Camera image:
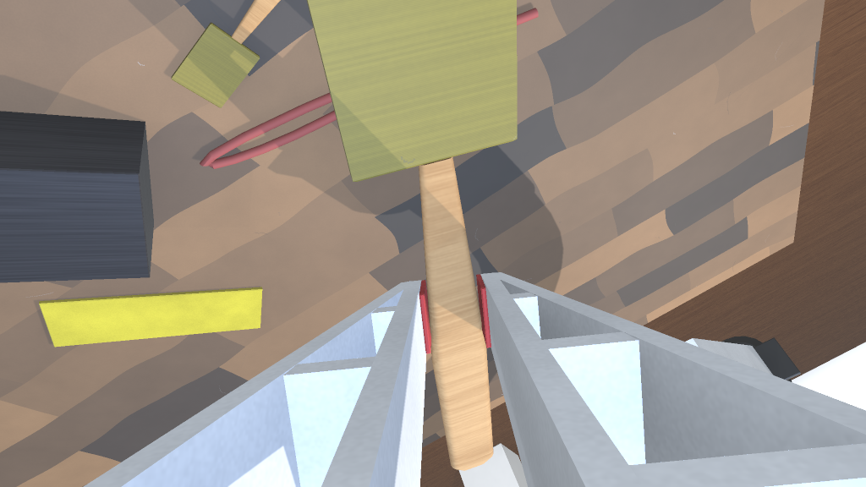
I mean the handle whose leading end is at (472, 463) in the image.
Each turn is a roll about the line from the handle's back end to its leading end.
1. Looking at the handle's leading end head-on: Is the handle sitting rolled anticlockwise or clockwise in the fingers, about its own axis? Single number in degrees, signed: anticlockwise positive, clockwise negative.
-15
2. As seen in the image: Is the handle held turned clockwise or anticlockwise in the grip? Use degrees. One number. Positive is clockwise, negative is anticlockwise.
-15
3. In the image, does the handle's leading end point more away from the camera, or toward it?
away
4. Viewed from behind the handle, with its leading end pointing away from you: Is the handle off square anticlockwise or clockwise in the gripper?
anticlockwise
